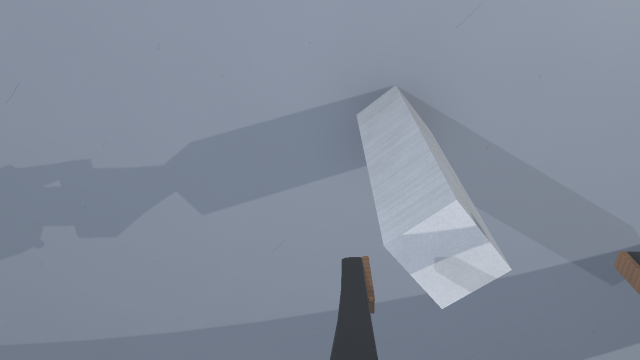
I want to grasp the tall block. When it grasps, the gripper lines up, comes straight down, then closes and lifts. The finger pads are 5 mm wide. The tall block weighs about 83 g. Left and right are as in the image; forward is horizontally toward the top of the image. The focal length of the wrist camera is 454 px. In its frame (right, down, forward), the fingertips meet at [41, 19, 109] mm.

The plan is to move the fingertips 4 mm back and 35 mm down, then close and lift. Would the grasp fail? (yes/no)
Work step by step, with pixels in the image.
Open fingertips: [357, 204] and [547, 199]
Their height above the table: 103 mm
Way in: clear.
The fingers overlap it by 13 mm from their tips.
They only catch its edge, so the first finger pushes it aside.
Answer: yes
